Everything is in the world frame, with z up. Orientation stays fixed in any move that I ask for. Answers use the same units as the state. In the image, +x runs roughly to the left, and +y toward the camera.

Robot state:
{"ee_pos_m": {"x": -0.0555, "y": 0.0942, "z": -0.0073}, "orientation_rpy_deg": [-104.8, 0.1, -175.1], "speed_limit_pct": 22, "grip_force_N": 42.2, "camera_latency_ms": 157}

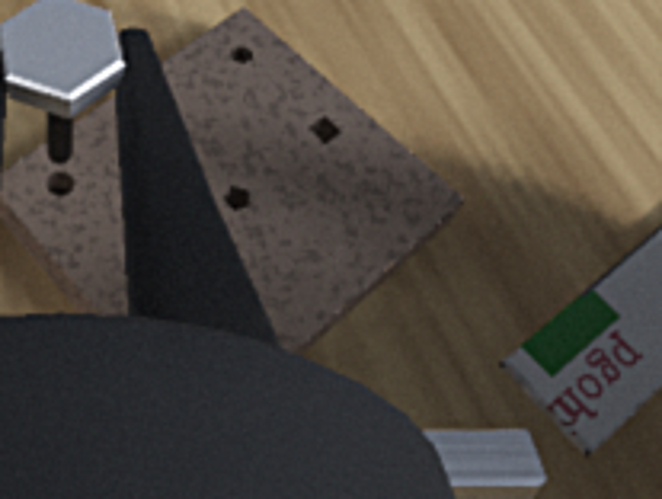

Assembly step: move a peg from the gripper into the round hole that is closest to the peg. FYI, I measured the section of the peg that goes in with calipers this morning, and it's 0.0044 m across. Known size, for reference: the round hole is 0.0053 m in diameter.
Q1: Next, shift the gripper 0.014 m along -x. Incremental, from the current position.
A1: {"x": -0.0140, "y": 0.0000, "z": 0.0000}

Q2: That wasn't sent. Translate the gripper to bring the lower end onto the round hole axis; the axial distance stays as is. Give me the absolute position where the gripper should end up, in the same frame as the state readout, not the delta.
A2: {"x": -0.0555, "y": 0.0942, "z": -0.0073}
